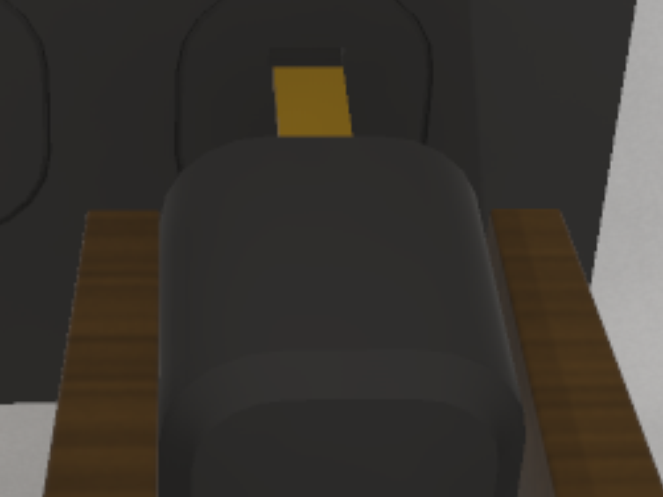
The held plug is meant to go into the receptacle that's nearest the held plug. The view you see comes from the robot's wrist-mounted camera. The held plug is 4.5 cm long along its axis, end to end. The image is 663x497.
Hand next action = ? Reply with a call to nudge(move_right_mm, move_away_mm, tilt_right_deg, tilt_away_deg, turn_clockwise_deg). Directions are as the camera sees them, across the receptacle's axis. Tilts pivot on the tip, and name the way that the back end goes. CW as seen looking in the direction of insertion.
nudge(0.0, 0.0, 0, 0, 0)
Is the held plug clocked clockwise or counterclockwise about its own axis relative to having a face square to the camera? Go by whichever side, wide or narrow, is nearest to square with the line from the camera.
clockwise
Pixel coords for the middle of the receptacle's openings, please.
(303, 113)
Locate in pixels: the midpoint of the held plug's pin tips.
(304, 128)
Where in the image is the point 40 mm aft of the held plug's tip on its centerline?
(337, 453)
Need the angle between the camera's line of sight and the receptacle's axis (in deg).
36 degrees
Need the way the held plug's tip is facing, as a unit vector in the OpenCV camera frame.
[-0.06, -0.51, 0.86]
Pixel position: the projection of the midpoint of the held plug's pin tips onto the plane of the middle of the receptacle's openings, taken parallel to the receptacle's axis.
(303, 113)
